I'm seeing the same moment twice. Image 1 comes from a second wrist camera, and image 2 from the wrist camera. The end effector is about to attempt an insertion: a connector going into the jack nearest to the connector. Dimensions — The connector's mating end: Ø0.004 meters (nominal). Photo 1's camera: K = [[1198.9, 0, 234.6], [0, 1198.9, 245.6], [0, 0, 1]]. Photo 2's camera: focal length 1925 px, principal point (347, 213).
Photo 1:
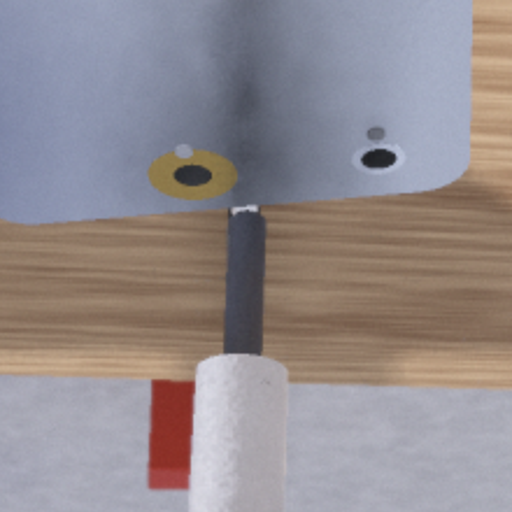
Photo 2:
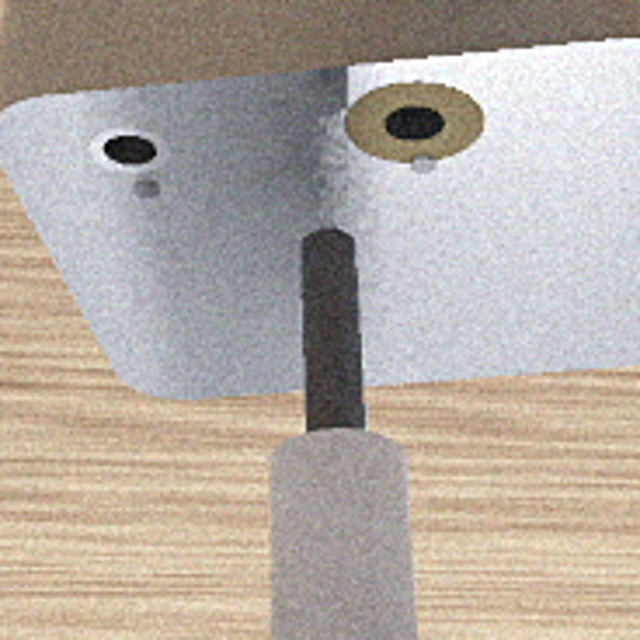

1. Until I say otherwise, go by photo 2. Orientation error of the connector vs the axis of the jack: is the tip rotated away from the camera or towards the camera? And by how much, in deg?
away, 3°
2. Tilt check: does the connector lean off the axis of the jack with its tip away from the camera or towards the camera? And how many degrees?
away, 3°
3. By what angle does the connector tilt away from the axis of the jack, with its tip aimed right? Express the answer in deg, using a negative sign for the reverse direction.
-2
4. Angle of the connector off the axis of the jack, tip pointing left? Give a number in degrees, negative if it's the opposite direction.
2
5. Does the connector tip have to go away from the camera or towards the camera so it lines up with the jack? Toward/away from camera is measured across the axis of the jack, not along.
towards
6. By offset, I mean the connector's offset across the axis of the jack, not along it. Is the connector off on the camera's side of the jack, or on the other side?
the other side
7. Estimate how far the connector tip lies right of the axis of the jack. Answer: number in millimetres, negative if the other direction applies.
-6.3
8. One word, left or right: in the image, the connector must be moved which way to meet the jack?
right
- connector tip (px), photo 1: (248, 216)
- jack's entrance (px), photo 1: (192, 175)
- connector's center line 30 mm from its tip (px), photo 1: (237, 488)
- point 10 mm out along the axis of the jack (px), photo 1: (190, 251)
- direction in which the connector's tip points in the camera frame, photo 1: [0.04, -0.88, 0.47]
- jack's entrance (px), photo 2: (414, 123)
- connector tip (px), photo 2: (327, 238)
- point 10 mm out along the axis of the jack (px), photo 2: (417, 240)
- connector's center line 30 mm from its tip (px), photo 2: (343, 633)
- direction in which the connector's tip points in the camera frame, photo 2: [-0.04, -0.81, 0.58]
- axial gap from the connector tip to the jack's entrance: 7.6 mm
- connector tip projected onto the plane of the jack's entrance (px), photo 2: (328, 150)
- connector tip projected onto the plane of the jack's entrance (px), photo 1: (247, 158)
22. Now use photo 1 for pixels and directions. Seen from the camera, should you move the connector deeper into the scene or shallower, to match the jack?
Deeper
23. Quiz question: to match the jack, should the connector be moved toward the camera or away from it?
Away from it
